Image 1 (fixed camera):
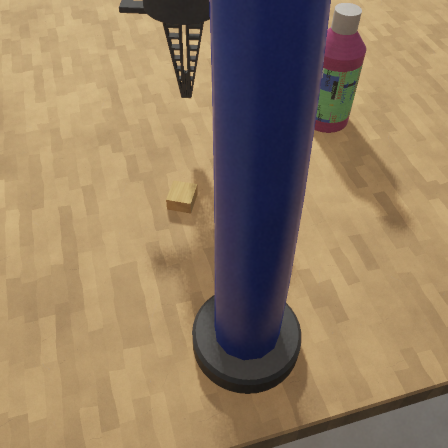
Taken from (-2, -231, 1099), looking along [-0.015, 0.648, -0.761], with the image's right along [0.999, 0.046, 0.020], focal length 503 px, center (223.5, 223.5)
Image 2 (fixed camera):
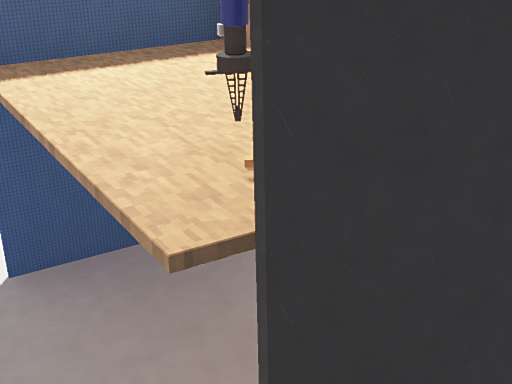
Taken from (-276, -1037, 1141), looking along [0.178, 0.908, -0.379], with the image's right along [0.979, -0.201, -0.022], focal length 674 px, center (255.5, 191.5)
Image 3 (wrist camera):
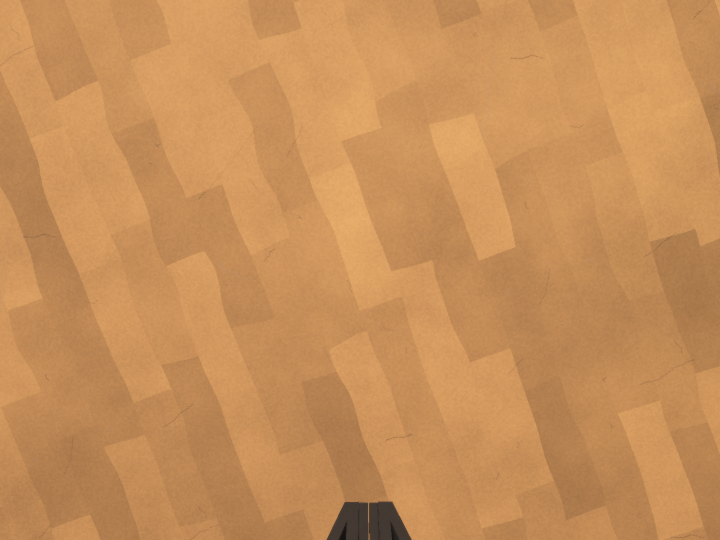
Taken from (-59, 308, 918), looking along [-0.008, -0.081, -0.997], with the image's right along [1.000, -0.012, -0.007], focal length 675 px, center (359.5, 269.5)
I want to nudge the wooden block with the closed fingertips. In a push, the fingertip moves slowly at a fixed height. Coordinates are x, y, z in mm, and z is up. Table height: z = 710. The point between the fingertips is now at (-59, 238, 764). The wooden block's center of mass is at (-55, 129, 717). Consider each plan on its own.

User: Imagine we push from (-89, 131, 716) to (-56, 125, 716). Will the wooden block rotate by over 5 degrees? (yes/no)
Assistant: yes

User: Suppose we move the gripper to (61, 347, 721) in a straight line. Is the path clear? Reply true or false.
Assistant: true

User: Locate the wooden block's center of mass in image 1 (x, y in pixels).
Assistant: (182, 196)
